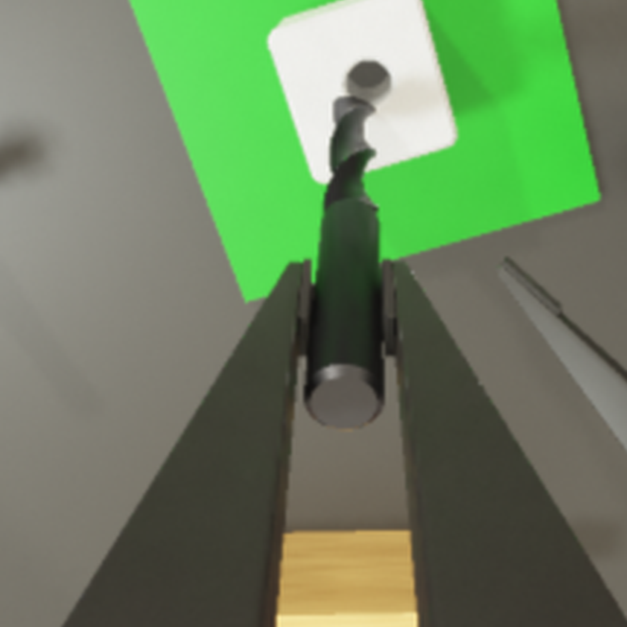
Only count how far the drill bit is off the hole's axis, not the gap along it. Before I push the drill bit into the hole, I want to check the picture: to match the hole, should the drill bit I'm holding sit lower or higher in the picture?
higher

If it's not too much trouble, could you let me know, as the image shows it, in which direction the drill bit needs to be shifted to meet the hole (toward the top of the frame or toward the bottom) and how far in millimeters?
Toward the top of the frame, 5.7 mm

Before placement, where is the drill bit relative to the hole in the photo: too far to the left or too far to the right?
It's too far to the left.

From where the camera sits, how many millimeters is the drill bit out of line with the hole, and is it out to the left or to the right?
3.9 mm, to the left

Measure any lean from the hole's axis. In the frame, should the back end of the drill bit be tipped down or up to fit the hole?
up
